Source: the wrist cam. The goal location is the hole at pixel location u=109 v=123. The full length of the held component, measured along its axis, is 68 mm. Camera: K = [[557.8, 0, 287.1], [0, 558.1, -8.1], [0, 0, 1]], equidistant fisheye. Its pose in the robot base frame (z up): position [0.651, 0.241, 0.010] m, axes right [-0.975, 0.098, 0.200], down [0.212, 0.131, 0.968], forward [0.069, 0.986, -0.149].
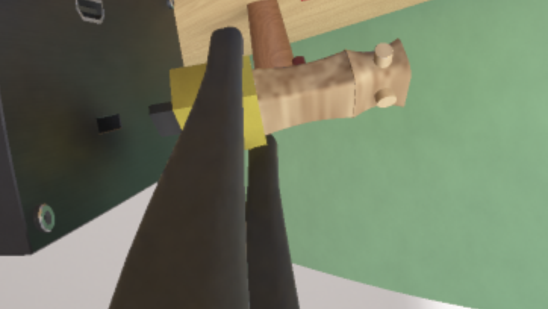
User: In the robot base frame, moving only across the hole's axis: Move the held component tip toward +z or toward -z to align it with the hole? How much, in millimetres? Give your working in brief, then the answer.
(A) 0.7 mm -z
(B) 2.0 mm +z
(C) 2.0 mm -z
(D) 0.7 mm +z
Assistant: Move toward the bottom of the picture ≈ -1.5 mm, along [0.00, -0.03, 1.00]
Move further from the camera ≈ -15.5 mm, along [0.00, 1.00, 0.03]
z: -1.5 × 1.0 + -15.5 × 0.03 = -2.0 mm
So: C
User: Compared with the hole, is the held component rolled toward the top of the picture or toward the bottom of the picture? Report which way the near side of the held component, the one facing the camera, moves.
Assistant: up
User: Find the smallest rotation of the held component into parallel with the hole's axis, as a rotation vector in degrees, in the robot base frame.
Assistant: [0, 0, 9]
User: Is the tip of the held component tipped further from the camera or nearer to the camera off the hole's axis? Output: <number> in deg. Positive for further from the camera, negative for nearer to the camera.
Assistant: -9
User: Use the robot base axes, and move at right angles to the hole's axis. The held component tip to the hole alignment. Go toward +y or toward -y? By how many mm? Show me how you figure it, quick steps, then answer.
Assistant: Move toward the bottom of the picture ≈ -1.5 mm, along [0.00, -0.03, 1.00]
Move further from the camera ≈ -15.5 mm, along [0.00, 1.00, 0.03]
y: -1.5 × -0.03 + -15.5 × 1.0 = -15.5 mm
So: -y, 15.5 mm
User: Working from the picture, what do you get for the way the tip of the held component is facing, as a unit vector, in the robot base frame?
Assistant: [0.99, -0.16, -0.01]
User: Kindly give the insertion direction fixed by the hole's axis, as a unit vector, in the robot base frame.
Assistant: [1.00, 0.00, 0.00]
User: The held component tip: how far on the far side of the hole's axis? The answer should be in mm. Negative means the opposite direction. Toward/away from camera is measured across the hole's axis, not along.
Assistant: +15.5
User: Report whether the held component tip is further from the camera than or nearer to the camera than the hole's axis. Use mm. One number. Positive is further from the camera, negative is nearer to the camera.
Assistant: +15.5
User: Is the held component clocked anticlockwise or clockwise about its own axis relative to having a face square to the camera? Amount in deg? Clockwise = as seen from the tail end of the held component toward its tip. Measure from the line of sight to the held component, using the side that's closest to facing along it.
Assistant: clockwise, 31 degrees
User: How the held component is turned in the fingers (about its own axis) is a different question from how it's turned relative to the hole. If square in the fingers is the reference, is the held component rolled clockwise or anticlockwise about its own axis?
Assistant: anticlockwise
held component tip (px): (154, 121)
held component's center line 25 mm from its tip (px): (246, 105)
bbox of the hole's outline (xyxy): [96, 114, 121, 133]
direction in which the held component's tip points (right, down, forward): [-0.98, 0.18, -0.09]
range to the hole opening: 14.0 cm
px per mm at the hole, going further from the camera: 1.7
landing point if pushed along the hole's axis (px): (134, 125)
